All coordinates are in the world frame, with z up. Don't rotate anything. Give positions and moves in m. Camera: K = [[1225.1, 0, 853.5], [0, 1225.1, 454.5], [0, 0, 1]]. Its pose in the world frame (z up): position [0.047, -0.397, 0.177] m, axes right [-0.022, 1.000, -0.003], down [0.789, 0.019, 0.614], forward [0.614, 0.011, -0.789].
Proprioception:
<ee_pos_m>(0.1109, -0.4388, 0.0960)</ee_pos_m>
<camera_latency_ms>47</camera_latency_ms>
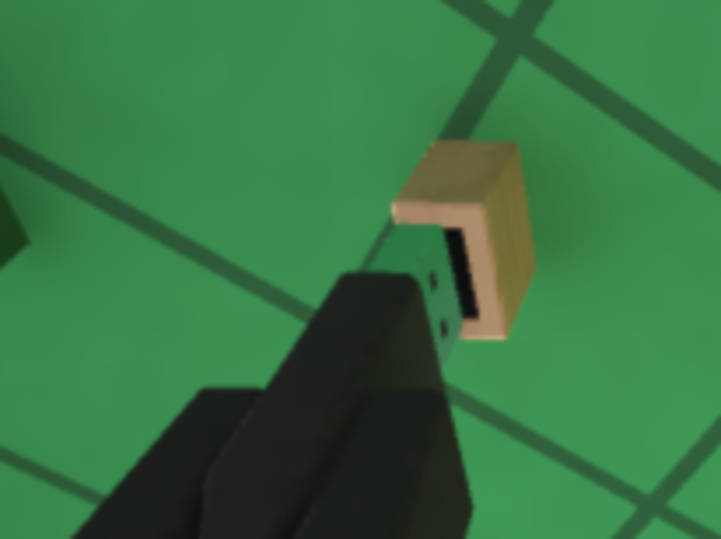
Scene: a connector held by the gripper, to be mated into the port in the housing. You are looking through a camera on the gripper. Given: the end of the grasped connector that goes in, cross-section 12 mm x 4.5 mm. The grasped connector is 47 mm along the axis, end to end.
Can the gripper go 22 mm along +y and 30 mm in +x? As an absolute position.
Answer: (0.1409, -0.4168, 0.0960)
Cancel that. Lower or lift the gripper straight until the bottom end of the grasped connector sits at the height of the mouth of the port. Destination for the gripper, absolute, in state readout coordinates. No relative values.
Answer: (0.1109, -0.4388, 0.0786)
